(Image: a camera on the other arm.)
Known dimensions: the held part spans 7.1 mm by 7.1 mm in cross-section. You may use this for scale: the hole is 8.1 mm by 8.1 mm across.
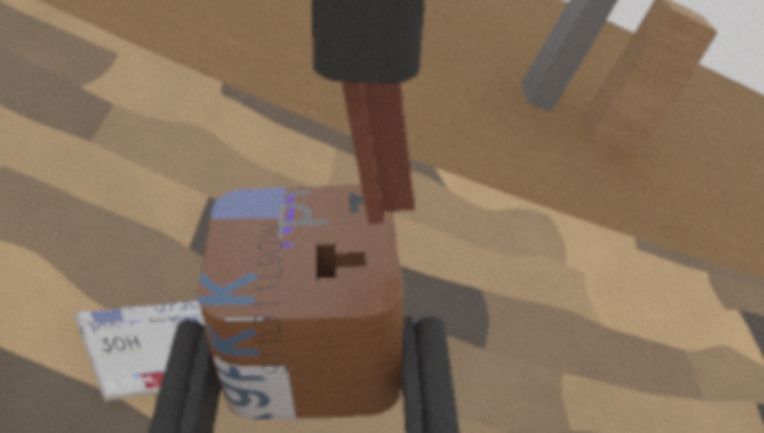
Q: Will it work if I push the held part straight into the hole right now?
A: Not yet. Swing the held part's tail end 5° to the right and 10° away from the viewer, pivoting on its tip. Roll it 6° anticlockwise, as seen from its tail end. Shift the held part 8.4 mm to the left and 2.3 mm toward the viewer. Then slide it straight in.
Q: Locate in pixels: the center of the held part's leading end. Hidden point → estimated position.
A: (391,205)
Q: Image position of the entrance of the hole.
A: (340,260)
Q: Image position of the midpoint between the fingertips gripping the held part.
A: (368,28)
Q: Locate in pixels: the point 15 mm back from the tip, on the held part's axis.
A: (382,140)
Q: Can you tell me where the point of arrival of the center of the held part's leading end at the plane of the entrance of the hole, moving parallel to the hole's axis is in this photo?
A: (392,248)
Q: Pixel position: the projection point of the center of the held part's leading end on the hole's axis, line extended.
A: (337,217)
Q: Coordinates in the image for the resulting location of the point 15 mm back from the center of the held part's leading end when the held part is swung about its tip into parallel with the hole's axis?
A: (391,127)
